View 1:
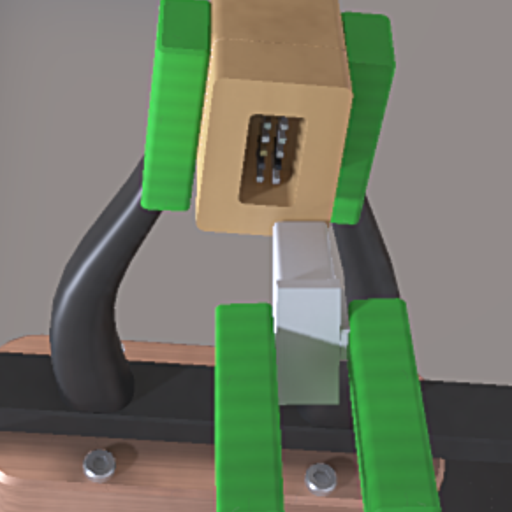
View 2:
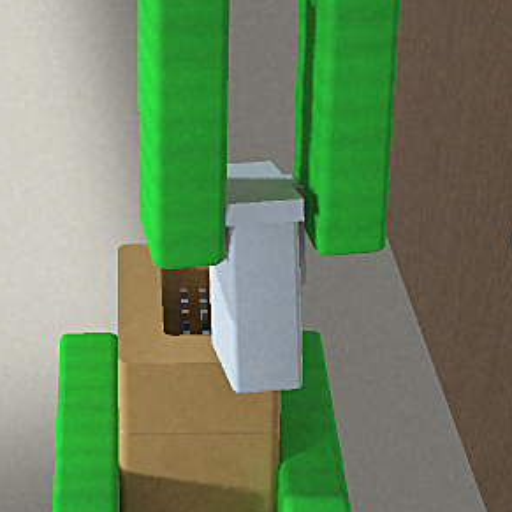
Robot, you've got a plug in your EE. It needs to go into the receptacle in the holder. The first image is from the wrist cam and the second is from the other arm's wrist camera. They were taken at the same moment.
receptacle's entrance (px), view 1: x=272, y=161
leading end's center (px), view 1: x=299, y=268
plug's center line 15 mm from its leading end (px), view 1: x=306, y=332
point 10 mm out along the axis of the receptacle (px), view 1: x=275, y=216
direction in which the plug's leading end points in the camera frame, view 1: [-0.01, -0.26, 0.96]
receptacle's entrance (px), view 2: x=194, y=298
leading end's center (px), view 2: x=255, y=365
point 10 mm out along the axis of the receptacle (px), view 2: x=195, y=214
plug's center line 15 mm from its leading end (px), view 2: x=250, y=212
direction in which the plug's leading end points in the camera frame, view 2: [0.04, 0.99, 0.12]
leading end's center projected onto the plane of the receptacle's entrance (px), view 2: x=255, y=382
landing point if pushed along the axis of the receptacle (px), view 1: x=299, y=258

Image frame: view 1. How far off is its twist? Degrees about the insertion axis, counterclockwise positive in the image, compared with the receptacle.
+6

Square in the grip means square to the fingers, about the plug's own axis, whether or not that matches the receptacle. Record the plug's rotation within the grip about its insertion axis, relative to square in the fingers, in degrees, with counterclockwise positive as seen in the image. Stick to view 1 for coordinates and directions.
-2°

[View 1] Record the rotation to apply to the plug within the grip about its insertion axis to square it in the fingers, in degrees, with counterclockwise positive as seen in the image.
+2°

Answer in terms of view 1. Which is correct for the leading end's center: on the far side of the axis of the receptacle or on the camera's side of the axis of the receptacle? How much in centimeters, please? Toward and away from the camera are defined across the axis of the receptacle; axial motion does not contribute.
far side, 1.53 cm

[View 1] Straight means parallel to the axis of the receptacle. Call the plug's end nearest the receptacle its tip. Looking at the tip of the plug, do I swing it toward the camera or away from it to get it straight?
Toward

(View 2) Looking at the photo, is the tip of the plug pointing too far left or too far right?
It's pointing too far right.

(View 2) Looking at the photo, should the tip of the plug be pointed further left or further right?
It should be pointed further left.

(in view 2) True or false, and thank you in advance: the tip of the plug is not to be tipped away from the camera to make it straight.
False

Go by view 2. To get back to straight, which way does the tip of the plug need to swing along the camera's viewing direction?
Away from the camera
